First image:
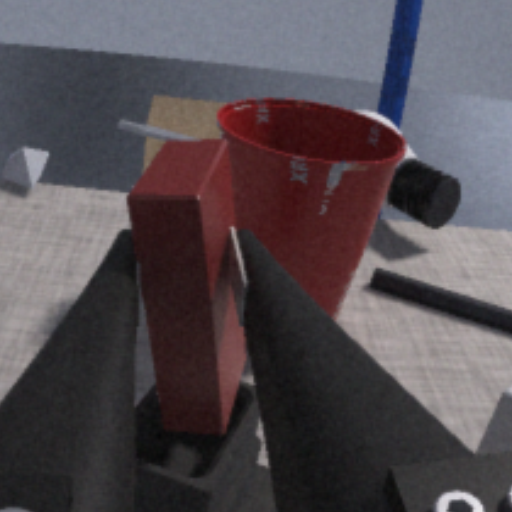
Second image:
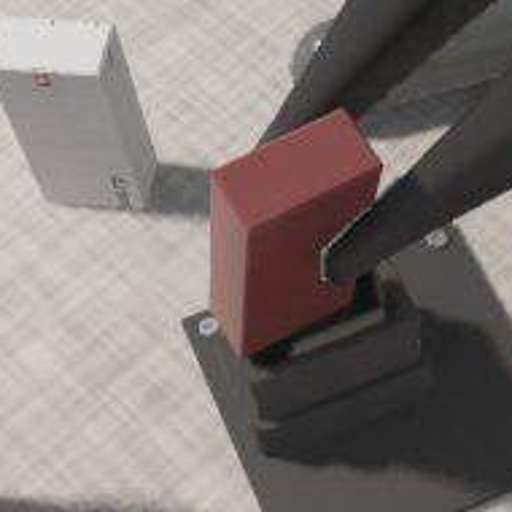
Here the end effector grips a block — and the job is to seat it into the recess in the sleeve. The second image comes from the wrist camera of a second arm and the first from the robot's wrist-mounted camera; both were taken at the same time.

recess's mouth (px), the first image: [190, 418]
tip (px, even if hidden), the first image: [207, 393]
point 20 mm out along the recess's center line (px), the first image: [201, 347]
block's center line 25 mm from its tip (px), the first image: [196, 303]
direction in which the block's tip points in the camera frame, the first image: [0.14, 0.92, 0.38]
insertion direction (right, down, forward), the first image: [-0.08, 0.92, 0.37]
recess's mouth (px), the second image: [314, 304]
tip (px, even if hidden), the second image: [280, 305]
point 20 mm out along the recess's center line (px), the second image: [304, 249]
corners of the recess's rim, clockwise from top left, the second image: [228, 298], [366, 245], [400, 310], [259, 366]
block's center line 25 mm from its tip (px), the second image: [287, 251]
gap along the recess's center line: 2.7 mm
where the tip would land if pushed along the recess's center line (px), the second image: [282, 312]
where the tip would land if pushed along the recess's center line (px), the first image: [205, 402]

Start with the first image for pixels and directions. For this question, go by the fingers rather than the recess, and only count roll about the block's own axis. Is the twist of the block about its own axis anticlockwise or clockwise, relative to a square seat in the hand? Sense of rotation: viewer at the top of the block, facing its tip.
clockwise

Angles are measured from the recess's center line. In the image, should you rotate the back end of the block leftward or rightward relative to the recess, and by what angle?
Rightward, 12°

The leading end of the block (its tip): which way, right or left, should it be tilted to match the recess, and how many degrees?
Left, 12°

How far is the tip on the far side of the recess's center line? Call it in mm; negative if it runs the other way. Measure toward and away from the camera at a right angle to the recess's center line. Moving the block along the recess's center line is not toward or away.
6.3

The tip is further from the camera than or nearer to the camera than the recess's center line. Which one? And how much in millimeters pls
further, 6.3 mm

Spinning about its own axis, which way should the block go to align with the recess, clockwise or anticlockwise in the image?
It should go clockwise.

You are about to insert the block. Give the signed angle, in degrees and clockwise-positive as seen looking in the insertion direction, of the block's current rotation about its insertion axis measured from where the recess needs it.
-9°

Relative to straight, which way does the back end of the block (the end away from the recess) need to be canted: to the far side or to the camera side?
Far side

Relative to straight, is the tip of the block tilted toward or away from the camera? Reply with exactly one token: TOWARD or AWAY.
AWAY
